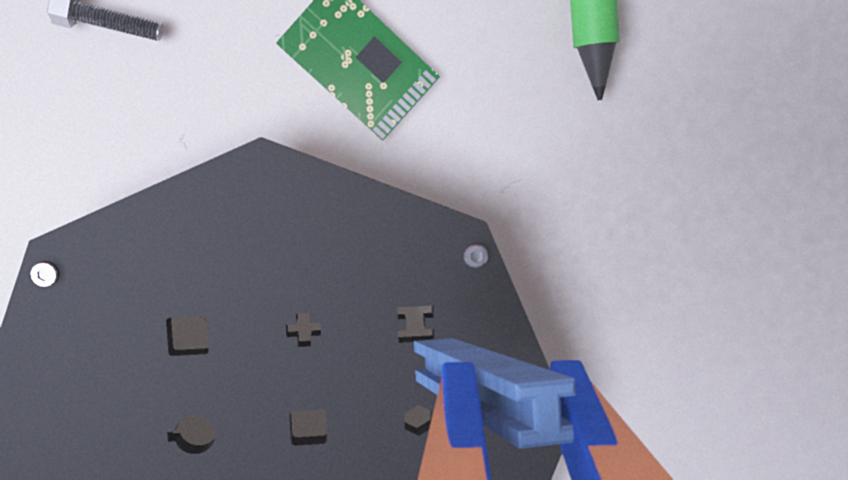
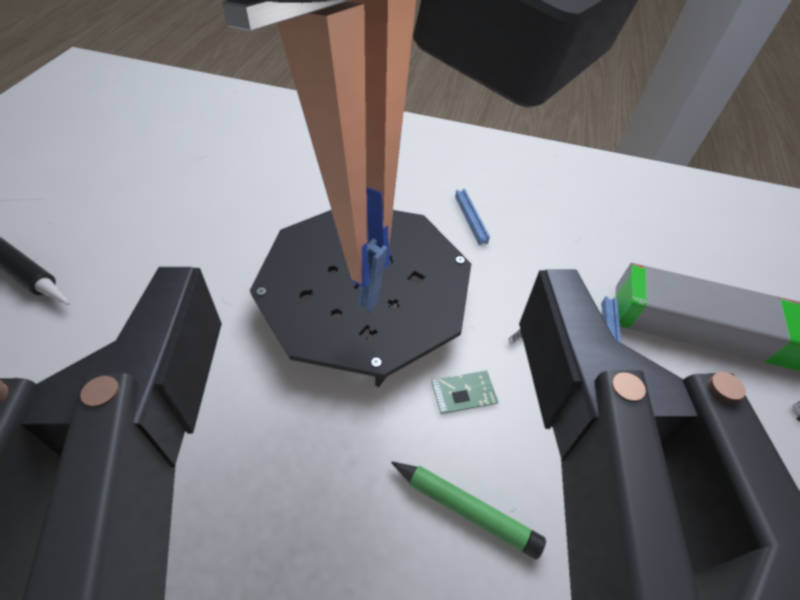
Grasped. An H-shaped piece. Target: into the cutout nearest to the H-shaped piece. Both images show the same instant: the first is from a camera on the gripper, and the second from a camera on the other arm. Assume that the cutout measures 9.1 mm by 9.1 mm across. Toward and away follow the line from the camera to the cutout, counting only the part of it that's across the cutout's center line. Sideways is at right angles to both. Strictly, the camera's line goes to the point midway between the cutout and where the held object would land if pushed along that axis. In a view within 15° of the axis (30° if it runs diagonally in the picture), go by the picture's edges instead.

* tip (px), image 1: (433, 359)
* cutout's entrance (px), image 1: (416, 324)
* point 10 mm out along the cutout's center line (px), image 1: (420, 335)
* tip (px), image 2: (367, 304)
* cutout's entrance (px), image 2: (368, 332)
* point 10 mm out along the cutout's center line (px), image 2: (368, 323)
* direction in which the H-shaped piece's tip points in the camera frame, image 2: [-0.12, 0.42, 0.90]
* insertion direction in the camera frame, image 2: [-0.05, 0.60, 0.80]
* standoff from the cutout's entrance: 30.1 mm
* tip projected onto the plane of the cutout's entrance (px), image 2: (368, 333)
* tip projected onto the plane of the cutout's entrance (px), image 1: (419, 322)
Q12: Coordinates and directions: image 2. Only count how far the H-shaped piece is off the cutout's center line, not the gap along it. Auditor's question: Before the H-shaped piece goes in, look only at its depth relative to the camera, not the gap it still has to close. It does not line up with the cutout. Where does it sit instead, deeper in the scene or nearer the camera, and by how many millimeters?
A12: Nearer the camera, 0.8 mm
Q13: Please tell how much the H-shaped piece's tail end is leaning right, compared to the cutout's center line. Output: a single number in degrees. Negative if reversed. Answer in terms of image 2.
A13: 4
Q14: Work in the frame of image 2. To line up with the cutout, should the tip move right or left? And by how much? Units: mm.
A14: 0.2 mm right
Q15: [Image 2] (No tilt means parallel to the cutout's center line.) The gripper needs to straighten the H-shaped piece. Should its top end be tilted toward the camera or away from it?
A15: away
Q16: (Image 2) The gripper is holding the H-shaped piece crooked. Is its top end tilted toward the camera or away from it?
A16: toward
